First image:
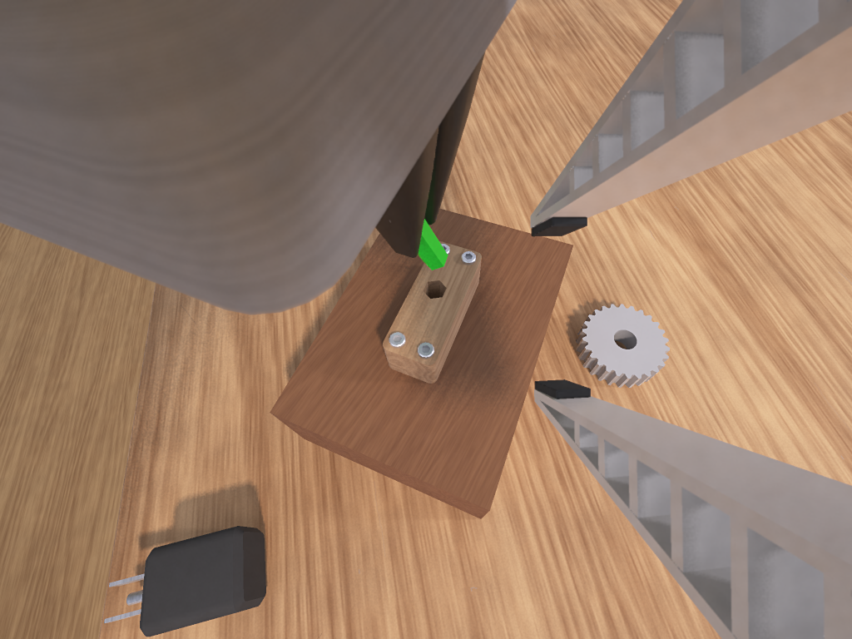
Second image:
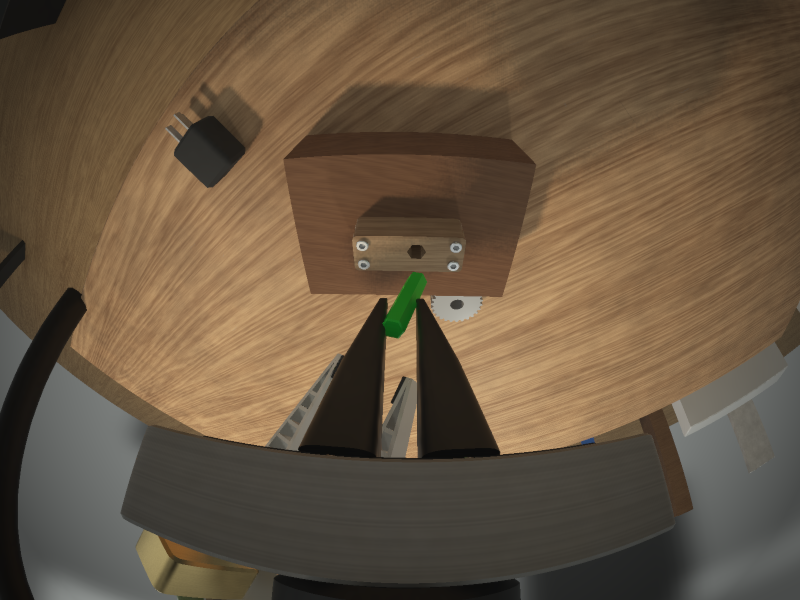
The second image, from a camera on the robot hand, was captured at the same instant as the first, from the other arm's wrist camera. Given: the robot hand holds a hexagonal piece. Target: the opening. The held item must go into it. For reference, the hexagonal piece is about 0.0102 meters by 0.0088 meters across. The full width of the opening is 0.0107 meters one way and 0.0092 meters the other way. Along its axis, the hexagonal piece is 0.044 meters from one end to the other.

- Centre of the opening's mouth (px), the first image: (434, 289)
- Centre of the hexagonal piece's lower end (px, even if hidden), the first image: (436, 259)
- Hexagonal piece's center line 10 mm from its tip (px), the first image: (428, 247)
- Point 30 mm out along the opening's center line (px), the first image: (432, 245)
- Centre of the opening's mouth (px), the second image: (416, 252)
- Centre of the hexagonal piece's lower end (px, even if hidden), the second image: (417, 279)
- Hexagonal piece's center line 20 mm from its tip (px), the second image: (407, 299)
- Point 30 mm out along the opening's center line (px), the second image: (417, 288)
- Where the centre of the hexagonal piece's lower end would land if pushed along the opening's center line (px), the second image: (416, 254)
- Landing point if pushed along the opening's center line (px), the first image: (437, 290)

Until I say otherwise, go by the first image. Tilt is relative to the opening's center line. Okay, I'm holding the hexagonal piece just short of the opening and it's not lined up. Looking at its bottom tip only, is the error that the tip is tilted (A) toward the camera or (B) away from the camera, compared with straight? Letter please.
B

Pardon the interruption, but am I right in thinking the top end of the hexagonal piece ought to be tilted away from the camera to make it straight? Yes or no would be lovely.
Yes

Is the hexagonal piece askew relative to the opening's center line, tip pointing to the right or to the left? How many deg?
18.0° right

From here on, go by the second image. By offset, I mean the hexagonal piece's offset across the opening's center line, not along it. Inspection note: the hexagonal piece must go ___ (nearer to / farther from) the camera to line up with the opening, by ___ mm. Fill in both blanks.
Nearer to, 1.4 mm

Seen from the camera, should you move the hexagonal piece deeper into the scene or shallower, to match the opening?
Shallower

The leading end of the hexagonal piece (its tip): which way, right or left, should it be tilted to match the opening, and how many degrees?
Left, 13.9°

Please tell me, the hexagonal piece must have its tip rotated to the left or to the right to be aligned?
To the left.
